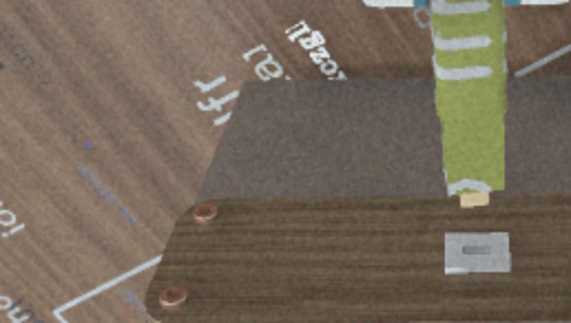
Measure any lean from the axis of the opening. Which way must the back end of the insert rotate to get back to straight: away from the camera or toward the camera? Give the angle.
Away from the camera, 3°
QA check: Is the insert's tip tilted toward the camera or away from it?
The tip is tilted 3° away from the camera.
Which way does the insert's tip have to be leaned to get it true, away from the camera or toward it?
Toward
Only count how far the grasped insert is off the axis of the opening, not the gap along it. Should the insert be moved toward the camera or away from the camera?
away from the camera
